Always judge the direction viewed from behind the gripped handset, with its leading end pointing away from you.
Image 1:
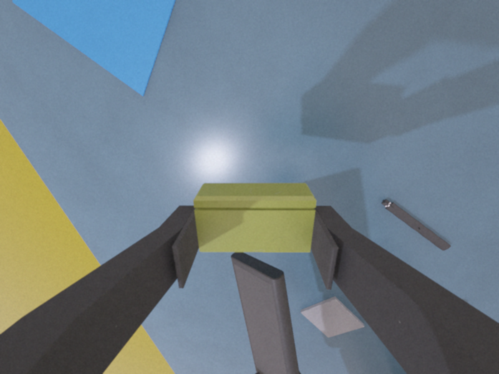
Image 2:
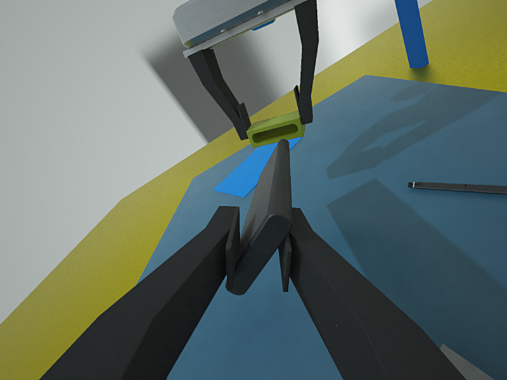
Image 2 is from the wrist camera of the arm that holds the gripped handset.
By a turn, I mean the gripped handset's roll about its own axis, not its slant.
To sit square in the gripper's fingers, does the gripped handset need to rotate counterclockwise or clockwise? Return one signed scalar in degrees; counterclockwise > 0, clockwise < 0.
26

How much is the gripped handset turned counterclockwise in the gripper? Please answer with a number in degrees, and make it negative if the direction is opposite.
-26
